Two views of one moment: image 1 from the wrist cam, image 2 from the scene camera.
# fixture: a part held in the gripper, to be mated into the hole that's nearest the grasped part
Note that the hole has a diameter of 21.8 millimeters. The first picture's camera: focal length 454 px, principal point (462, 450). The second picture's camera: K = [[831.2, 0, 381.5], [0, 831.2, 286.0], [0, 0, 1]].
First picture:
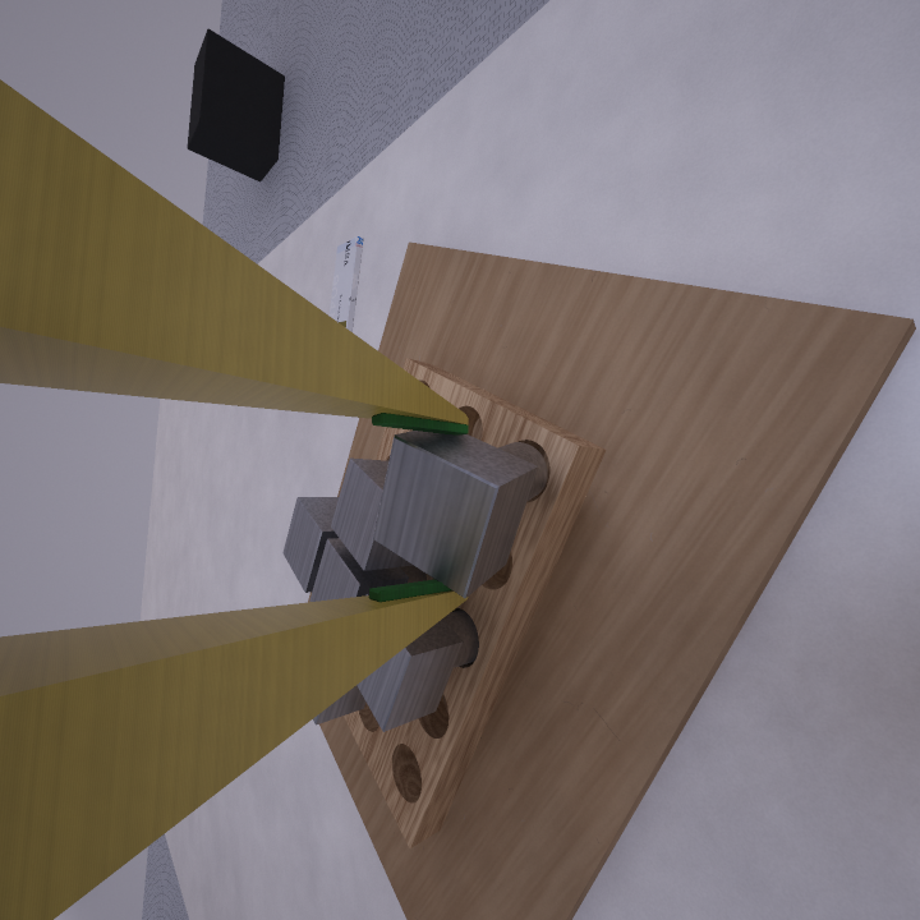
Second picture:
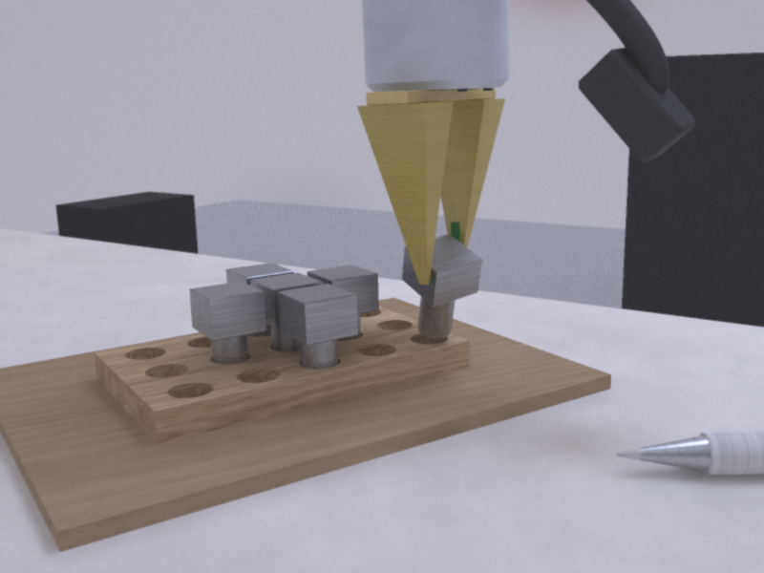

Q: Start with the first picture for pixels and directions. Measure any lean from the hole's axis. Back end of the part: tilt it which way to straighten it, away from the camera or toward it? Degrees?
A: Away from the camera, 15.7°

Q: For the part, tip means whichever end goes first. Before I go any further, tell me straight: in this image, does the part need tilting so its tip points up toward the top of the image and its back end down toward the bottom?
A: No

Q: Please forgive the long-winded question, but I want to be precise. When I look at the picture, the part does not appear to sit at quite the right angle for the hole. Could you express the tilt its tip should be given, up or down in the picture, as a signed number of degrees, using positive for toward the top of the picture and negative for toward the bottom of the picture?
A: -13.9°

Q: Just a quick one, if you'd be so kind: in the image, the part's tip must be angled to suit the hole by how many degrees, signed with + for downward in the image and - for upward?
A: +13.9°

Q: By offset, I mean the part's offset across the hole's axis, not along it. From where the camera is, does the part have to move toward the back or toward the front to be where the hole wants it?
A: back

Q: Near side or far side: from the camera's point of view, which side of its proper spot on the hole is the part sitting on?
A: Near side
